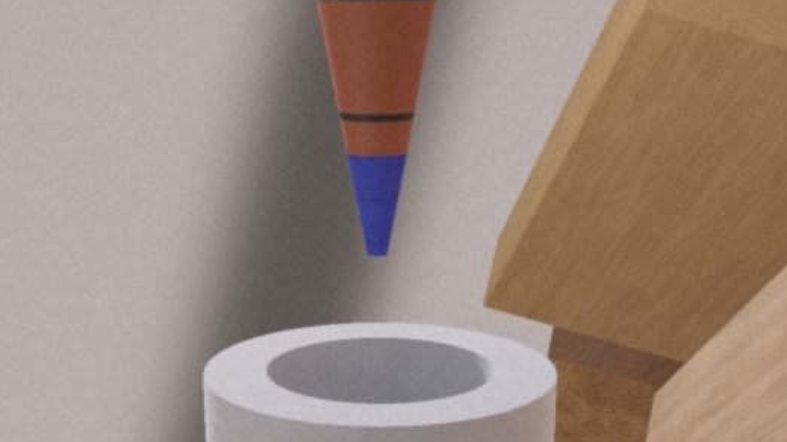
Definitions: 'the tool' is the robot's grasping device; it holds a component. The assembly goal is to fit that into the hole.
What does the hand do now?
Move the component 2 mm away from the camera. Then slide it straight in.
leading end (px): x=377, y=254
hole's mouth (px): x=380, y=367
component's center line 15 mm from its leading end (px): x=376, y=92
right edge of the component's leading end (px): x=387, y=254
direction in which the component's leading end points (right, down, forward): [0.01, 0.95, 0.32]
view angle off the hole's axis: 73°
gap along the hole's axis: 12 mm
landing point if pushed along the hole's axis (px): x=377, y=372
